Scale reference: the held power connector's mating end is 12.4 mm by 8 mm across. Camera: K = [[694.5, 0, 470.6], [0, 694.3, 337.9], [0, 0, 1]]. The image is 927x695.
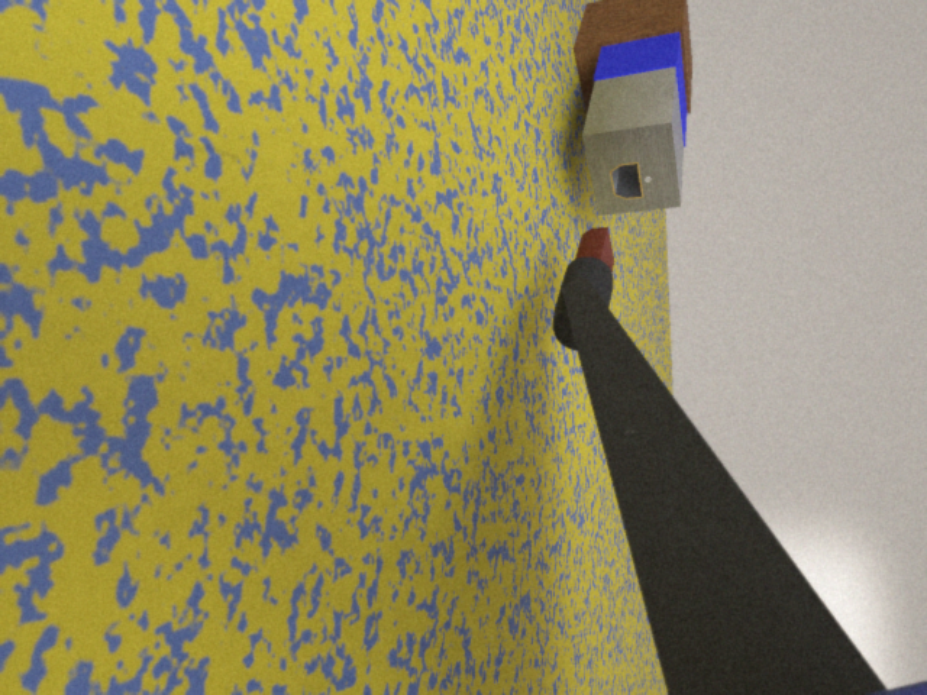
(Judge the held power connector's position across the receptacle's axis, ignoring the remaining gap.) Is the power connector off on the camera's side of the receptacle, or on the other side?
the camera's side
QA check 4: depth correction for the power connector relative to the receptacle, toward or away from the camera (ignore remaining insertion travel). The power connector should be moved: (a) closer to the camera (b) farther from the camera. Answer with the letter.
b
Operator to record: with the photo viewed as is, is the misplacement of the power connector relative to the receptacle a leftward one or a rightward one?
Leftward
